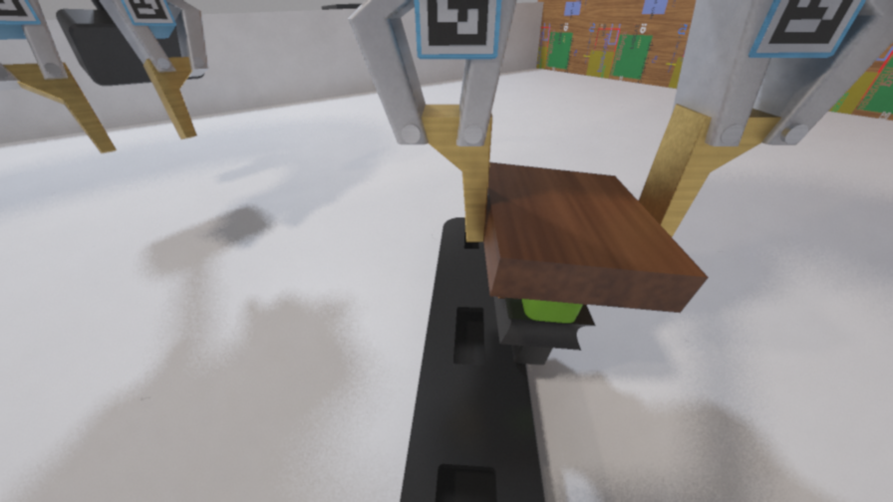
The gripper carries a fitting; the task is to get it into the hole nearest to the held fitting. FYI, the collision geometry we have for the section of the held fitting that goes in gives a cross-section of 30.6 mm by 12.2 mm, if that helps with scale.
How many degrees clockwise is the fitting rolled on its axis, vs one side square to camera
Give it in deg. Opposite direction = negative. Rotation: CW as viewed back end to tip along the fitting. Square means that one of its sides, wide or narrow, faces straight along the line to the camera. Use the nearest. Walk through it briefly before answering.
Across its tip, its midline runs from [509, 332] to [536, 335]
Square to the camera, that would run from [509, 328] to [536, 339]
So it's rolled about 25° counterclockwise
=> -25
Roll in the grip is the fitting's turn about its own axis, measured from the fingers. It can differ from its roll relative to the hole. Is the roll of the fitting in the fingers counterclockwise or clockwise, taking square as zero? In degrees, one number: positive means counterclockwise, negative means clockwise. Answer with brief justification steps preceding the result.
Across its tip, its midline runs from [509, 332] to [536, 335]
Square in the fingers, that would run from [509, 332] to [536, 335]
So it's rolled about 0°
=> 0
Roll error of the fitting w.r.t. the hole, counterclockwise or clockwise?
counterclockwise
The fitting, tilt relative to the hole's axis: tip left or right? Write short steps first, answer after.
Tip at [522, 334]
50 mm back along its center line: [560, 236]
If it were straight, that would be at [538, 234]
The difference has a component of 22.0 px right
At about 3.17 px/mm, that's 22.0 / 3.17 = 6.9 mm
Its back end leans asin(6.9 / 50) = 8° that way, so its tip points left
=> left
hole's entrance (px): [469, 333]
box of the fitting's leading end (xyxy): [505, 307, 543, 365]
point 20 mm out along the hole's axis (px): [470, 299]
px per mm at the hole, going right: 2.3
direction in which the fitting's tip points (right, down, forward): [-0.10, 0.78, 0.61]
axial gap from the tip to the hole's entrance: 1.1 mm
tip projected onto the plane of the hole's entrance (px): [522, 335]
